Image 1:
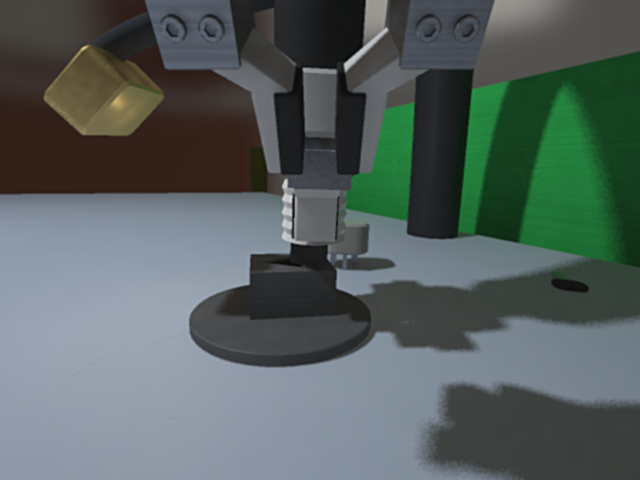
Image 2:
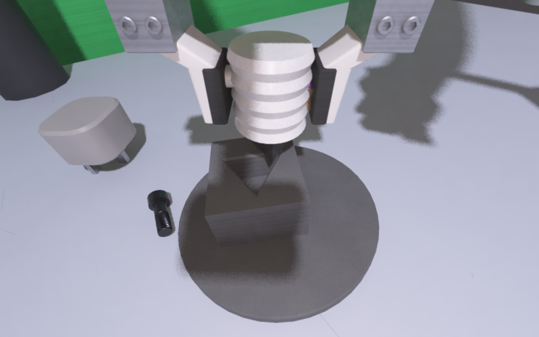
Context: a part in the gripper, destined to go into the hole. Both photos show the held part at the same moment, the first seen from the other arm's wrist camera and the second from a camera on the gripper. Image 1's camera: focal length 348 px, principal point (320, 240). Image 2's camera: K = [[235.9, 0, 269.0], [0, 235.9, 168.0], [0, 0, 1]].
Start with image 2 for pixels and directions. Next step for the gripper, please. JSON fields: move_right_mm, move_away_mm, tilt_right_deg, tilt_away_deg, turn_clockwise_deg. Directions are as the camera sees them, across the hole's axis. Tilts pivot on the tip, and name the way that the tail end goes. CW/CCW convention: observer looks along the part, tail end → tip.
{"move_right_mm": -10.3, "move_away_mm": -12.9, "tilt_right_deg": -5, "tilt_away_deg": 0, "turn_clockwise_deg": -2}
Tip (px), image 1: (312, 262)
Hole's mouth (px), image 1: (290, 261)
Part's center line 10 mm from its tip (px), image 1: (313, 247)
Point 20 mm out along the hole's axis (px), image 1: (290, 231)
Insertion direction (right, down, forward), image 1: [-0.02, 0.98, 0.19]
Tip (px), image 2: (270, 145)
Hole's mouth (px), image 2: (253, 167)
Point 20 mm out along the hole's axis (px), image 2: (247, 135)
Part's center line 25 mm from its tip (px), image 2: (270, 103)
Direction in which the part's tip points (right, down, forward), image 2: [0.00, 0.71, 0.71]
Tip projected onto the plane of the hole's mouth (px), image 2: (270, 147)
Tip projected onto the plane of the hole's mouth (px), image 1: (312, 265)
